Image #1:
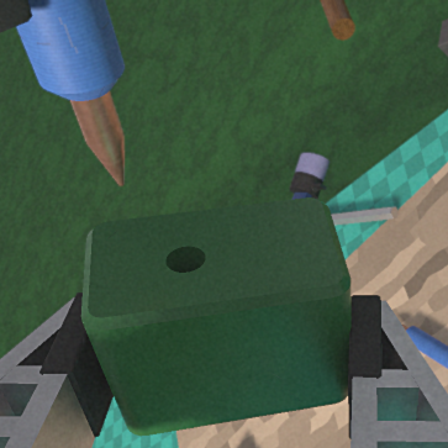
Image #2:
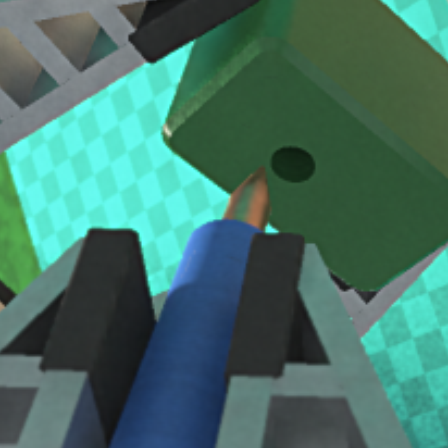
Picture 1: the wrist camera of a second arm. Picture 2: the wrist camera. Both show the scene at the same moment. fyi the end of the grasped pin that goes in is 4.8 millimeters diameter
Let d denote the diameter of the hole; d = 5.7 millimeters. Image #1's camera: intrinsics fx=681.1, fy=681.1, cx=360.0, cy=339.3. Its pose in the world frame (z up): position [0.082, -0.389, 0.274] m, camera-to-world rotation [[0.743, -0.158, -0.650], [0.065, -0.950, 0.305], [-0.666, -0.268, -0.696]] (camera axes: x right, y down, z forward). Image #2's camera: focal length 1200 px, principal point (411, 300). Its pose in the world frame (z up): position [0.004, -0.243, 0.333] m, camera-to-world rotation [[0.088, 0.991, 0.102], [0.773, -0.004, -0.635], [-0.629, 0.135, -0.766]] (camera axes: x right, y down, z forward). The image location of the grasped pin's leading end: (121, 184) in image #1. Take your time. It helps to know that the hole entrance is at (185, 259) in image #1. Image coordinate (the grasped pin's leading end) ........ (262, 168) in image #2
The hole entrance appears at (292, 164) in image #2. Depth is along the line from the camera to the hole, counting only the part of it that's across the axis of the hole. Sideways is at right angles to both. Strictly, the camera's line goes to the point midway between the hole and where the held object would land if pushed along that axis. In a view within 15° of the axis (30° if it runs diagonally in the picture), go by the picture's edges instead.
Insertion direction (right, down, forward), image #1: [-0.02, 0.66, 0.75]
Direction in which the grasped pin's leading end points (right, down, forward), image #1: [0.03, 0.66, 0.75]
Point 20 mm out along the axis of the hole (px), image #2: (268, 272)
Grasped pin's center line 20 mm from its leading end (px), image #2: (224, 282)
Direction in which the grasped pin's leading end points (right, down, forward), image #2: [0.10, -0.66, 0.74]
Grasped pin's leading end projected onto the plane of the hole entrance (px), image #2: (276, 113)
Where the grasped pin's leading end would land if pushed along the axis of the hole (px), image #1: (139, 245)
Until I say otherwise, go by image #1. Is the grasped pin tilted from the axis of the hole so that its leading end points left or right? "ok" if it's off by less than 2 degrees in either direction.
Right
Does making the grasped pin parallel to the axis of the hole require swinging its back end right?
Yes
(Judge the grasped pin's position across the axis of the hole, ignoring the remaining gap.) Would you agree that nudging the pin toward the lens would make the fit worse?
No
